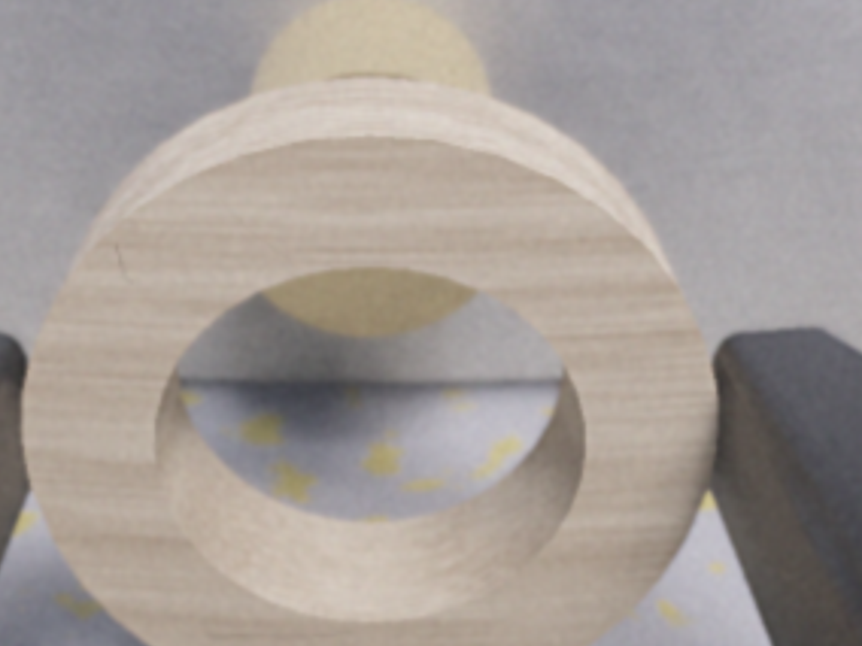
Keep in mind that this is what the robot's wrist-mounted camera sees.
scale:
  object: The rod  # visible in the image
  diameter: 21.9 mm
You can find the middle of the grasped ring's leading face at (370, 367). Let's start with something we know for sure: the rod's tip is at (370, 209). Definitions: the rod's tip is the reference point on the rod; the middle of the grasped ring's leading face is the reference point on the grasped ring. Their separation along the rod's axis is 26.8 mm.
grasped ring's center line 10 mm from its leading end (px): (370, 451)
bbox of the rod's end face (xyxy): [225, 73, 515, 335]
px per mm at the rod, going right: 13.3
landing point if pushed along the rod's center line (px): (370, 206)
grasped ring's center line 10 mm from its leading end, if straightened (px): (369, 451)
